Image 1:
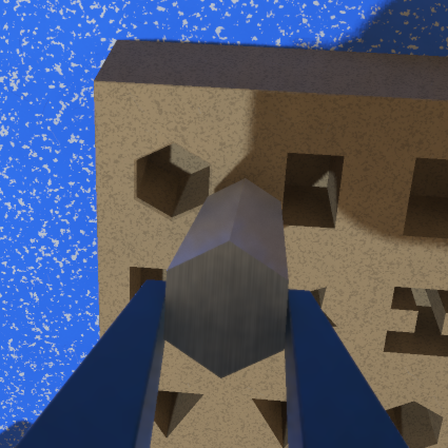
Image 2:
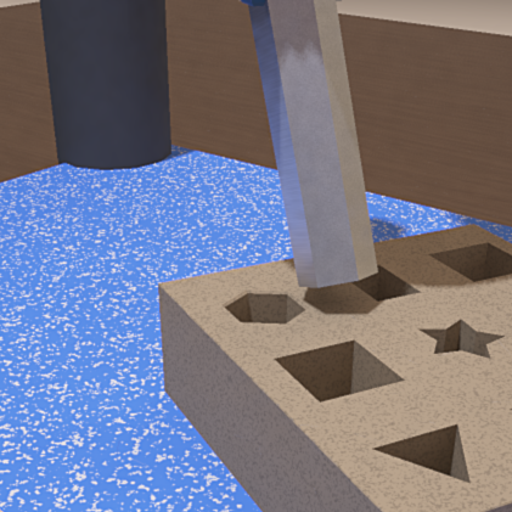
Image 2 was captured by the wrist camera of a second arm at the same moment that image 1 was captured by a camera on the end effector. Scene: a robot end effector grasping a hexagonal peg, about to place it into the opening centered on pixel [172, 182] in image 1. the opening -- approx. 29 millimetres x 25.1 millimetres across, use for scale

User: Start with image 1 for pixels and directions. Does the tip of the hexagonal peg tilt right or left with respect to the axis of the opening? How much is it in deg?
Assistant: 4 degrees right
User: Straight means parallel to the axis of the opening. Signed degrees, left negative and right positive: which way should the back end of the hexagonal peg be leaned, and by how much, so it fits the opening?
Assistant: +4°
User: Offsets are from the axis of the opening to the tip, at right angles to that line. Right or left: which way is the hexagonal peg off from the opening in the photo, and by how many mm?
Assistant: Right, 25.1 mm
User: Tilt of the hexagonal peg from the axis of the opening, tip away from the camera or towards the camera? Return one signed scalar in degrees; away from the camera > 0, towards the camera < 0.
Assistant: 20
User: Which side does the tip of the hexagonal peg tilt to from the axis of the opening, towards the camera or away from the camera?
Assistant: away
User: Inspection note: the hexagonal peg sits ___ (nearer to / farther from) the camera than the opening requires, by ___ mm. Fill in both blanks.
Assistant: Farther from, 6.4 mm
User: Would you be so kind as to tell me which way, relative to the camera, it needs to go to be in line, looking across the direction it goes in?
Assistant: Toward the camera
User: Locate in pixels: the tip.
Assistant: x=242, y=219
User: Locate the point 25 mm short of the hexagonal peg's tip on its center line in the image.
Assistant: x=239, y=234
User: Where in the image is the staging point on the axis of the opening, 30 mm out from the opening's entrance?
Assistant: x=163, y=227
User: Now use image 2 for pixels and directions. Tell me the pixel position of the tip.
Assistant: x=338, y=279
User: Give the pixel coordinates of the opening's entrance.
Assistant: x=265, y=306
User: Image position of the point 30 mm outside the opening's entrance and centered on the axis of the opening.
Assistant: x=265, y=224
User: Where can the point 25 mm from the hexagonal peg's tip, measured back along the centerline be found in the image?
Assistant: x=326, y=207
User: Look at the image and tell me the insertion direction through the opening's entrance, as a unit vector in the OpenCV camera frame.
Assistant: [-0.01, 0.83, 0.55]
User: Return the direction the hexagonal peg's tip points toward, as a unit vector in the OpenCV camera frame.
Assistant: [0.19, 0.94, 0.28]
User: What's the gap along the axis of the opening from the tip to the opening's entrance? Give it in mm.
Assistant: 8.6 mm
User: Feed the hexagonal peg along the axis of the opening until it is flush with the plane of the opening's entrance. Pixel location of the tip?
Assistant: x=336, y=302
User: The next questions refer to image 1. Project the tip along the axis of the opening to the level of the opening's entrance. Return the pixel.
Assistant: x=243, y=206
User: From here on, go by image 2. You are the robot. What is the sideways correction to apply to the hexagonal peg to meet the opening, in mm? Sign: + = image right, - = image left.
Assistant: -25.3 mm
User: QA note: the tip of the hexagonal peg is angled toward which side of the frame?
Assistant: Right
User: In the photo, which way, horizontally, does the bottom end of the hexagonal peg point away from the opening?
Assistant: Right
